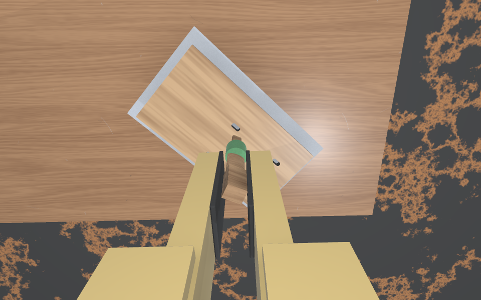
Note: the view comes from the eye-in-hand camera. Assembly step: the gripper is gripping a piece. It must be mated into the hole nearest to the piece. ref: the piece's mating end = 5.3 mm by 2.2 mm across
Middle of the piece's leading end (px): [236, 137]
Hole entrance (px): [235, 127]
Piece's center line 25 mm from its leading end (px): [236, 158]
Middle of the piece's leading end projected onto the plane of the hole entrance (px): [236, 132]
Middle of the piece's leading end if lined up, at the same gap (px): [235, 132]
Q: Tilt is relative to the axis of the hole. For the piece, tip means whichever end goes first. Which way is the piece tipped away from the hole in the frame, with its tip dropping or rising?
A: rising
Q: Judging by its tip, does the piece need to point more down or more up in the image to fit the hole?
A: down
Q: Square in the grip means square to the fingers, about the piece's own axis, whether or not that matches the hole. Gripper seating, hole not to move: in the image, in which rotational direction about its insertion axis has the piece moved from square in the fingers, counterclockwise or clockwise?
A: Clockwise
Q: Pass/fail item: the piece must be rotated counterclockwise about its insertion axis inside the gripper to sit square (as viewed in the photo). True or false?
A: True
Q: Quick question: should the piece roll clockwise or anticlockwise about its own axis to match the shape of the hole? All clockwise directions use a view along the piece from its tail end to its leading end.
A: Clockwise
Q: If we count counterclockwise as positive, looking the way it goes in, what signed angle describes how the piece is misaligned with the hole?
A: 19°
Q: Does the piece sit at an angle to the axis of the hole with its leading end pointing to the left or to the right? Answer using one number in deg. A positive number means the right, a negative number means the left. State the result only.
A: 1
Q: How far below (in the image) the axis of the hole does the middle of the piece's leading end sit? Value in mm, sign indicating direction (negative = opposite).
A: 3.3
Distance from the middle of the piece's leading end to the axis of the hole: 3.3 mm
